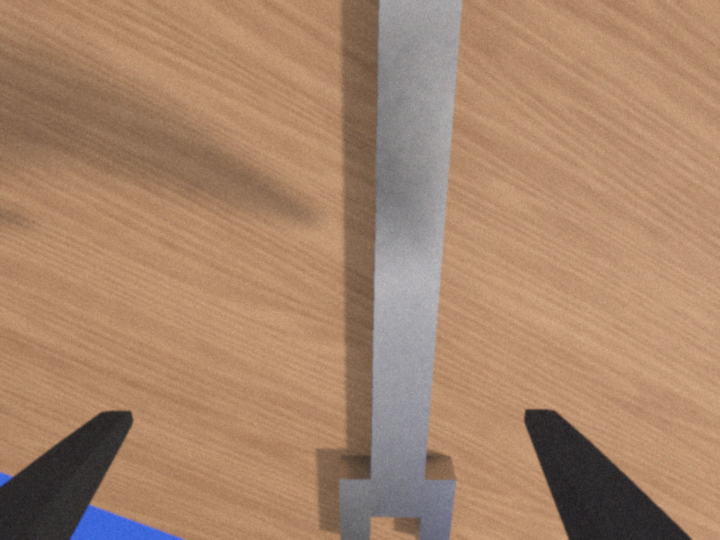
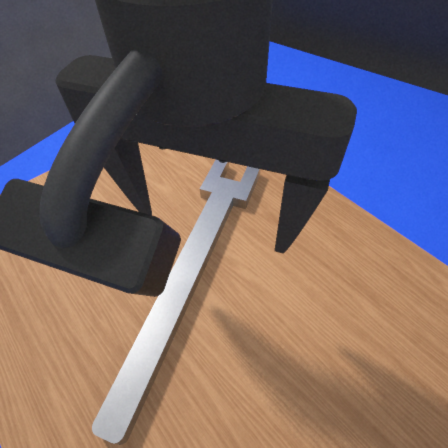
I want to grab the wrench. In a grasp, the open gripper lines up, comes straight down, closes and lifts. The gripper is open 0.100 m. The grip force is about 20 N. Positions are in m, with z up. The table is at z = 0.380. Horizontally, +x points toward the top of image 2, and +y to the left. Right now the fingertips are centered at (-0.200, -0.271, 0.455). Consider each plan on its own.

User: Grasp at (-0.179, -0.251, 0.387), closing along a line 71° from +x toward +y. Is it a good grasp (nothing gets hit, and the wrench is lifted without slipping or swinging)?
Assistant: Yes

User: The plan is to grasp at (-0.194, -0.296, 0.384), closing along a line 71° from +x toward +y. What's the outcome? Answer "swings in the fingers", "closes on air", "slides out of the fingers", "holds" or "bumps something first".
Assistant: bumps something first

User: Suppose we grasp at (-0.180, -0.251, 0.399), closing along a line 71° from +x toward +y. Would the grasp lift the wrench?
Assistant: No.

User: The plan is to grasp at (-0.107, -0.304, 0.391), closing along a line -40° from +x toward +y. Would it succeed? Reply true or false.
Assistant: false

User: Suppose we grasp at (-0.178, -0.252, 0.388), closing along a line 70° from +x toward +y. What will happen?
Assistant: It's held firmly, and lifts cleanly.
